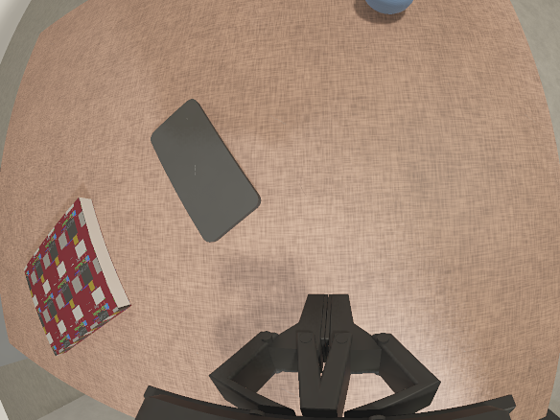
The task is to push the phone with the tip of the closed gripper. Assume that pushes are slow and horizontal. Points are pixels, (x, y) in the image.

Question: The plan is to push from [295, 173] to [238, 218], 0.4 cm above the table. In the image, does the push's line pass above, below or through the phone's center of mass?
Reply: Below it

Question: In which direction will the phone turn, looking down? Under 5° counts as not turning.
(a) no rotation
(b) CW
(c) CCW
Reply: b
